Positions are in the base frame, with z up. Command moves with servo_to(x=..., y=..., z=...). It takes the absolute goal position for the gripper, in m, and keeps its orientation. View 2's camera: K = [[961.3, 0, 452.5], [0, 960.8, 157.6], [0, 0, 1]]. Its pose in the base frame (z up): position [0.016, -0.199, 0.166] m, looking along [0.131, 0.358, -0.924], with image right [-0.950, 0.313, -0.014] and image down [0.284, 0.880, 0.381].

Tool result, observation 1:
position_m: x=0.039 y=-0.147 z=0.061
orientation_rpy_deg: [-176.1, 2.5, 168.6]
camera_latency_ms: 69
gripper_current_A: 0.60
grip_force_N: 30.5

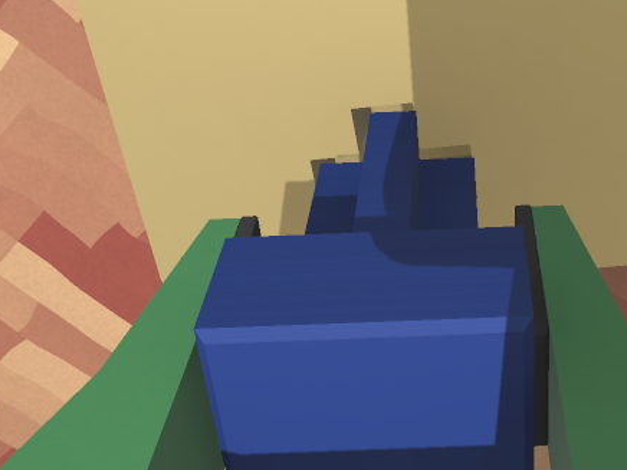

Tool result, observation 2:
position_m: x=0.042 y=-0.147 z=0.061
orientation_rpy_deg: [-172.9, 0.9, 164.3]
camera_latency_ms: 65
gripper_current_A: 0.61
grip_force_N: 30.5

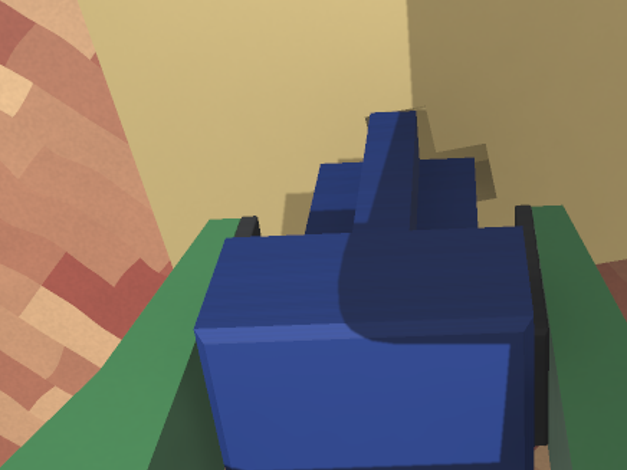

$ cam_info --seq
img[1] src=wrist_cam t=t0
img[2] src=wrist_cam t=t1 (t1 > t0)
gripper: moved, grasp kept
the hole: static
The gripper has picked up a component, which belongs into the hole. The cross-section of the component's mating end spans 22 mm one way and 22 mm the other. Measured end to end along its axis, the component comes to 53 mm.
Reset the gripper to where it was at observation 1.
servo_to(x=0.039, y=-0.147, z=0.061)

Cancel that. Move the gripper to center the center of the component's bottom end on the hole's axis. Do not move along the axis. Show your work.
Now at x=0.042 y=-0.147 z=0.061
Move by x=0.001 y=0.006 z=0.000
x: 0.042 + 0.001 = 0.043
y: -0.147 + 0.006 = -0.141
z: 0.061 + 0.000 = 0.061
So: servo_to(x=0.043, y=-0.141, z=0.061)
